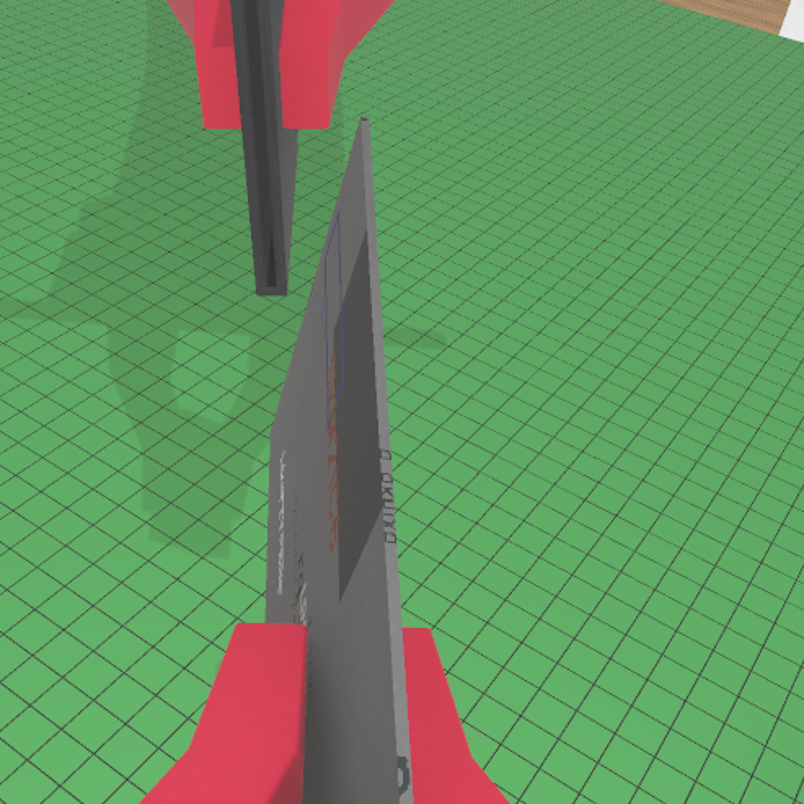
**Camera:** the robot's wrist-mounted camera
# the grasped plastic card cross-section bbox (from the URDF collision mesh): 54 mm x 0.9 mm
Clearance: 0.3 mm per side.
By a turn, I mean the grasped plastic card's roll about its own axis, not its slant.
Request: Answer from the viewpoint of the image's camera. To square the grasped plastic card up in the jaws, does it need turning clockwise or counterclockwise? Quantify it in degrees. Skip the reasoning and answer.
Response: Counterclockwise, 12°
